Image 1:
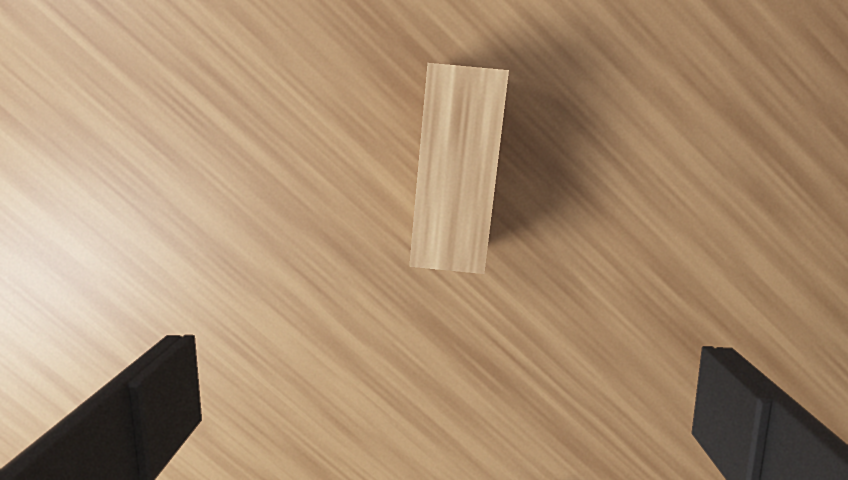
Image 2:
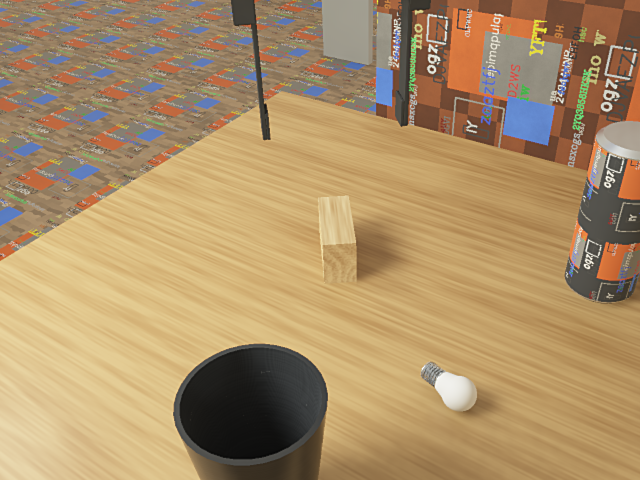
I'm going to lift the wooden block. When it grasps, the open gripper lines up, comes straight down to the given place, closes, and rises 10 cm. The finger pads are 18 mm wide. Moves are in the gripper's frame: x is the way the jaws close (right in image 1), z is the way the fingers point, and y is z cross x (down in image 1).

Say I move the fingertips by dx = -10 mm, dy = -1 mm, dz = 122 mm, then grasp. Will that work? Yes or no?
Yes

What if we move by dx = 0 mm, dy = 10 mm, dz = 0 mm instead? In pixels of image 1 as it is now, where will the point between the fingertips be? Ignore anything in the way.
(442, 430)

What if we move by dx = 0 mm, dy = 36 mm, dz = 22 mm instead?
(442, 479)

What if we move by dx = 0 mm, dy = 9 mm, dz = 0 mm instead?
(442, 425)

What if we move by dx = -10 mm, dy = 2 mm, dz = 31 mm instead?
(401, 331)

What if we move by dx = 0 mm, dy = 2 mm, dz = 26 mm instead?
(444, 339)
